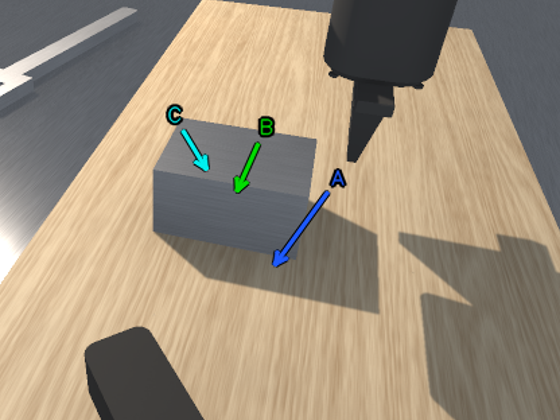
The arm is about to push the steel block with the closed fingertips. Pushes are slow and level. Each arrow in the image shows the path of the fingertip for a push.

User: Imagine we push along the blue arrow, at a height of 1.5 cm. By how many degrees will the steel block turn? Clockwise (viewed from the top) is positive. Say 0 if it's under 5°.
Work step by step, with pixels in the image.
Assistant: The push goes from (327, 193) to (275, 263).
In the image, it goes mostly down.
The center of mass is at (235, 185). Projected to the push's height, it's at (234, 192).
The push's line passes right of the center of mass.
Pushing down, right of the center of mass, turns it clockwise.
Answer: 15
